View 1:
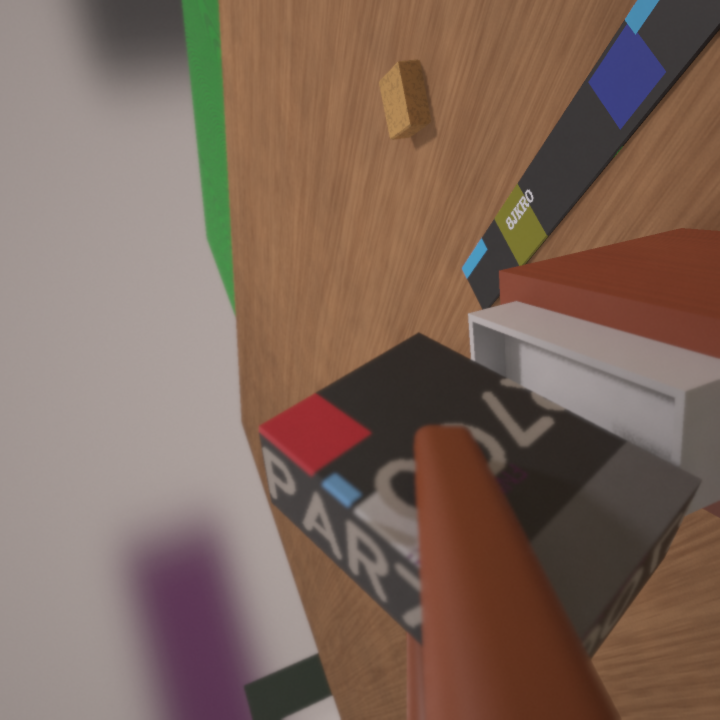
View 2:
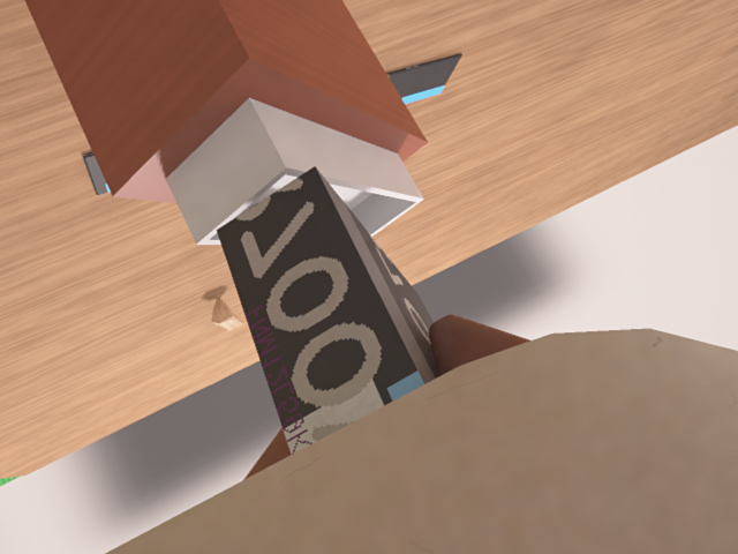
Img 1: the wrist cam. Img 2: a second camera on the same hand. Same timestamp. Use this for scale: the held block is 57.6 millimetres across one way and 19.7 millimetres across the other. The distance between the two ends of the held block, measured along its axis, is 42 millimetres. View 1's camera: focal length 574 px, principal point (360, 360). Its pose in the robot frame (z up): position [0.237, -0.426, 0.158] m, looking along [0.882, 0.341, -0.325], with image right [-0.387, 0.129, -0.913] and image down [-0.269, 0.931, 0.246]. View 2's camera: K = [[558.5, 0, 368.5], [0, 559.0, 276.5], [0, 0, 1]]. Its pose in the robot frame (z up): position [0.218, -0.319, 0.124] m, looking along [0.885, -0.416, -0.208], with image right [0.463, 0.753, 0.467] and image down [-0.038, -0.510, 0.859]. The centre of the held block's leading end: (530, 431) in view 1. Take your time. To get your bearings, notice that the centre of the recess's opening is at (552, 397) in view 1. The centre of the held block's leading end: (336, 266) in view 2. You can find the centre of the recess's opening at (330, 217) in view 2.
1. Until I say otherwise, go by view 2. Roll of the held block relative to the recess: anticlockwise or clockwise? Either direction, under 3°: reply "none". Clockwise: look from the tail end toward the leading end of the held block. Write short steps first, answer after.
Across its leading end, its midline runs from (299, 289) to (374, 243)
Matched to the recess, that would run from (307, 293) to (367, 238)
So it's rolled about 17° clockwise
=> clockwise
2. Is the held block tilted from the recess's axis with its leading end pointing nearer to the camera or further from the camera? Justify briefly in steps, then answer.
If it were straight, the held block would be seen about 75° from end-on
It's seen about 56° from end-on
Its tail end leans 75 - 56 = 19° nearer to the camera, so its leading end points further from the camera
=> further
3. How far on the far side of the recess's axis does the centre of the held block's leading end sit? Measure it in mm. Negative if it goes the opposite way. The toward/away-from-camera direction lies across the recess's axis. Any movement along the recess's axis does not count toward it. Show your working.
View 2: leading end at (336, 266), recess at (330, 217)
View 1: leading end at (530, 431), recess at (552, 397)
Let g be the gap along the axis, d the offset away from view 2's camera, and s the offset to the right in view 2
s ≈ -3.9 mm
In view 2 it looks 9.5 mm out along the axis: 0.94 g + 0.33 d + 0.01 s = 9.5
In view 1 it looks 5.0 mm across the axis (down is positive): -0.85 d + 0.53 s = 5.0
Solving: g = 13.1 mm, d = -8.3 mm
=> -8.3
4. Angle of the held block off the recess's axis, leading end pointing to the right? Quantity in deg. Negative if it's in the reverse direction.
2
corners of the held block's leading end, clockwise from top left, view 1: (422, 334), (698, 478), (663, 551), (419, 401)
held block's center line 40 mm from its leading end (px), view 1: (383, 558)
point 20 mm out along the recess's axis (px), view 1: (472, 423)
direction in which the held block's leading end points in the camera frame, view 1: [0.73, -0.42, 0.54]
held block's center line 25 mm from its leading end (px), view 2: (384, 368)
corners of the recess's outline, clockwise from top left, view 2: (208, 239), (285, 174), (416, 202), (358, 244)
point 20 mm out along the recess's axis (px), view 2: (371, 293)
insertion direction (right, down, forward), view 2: [-0.47, -0.86, 0.21]
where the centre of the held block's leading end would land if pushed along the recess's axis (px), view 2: (308, 214)
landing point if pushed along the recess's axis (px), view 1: (583, 413)
